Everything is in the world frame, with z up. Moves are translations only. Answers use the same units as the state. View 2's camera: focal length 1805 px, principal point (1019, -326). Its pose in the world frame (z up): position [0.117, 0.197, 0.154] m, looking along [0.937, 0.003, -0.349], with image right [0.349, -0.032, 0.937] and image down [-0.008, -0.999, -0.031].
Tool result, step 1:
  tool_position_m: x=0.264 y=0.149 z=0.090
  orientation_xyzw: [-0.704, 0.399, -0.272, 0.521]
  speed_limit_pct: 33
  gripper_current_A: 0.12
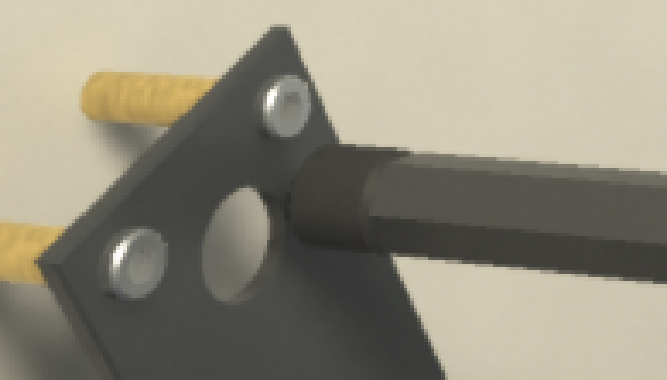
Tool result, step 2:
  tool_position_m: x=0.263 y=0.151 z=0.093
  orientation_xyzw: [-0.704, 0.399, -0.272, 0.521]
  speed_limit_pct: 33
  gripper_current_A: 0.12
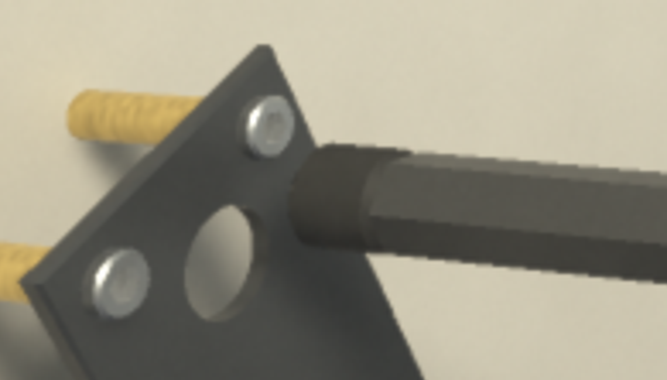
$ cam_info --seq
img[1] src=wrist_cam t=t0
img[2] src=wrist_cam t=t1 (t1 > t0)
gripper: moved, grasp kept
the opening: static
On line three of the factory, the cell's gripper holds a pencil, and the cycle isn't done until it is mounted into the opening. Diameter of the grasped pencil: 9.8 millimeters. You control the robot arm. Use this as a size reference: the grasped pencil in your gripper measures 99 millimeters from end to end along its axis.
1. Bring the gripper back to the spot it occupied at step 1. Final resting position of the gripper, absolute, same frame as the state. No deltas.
x=0.264 y=0.149 z=0.090
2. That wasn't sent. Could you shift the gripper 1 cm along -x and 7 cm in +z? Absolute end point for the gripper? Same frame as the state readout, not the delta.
x=0.253 y=0.151 z=0.163
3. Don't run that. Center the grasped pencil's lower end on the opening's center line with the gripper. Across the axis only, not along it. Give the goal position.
x=0.258 y=0.146 z=0.093
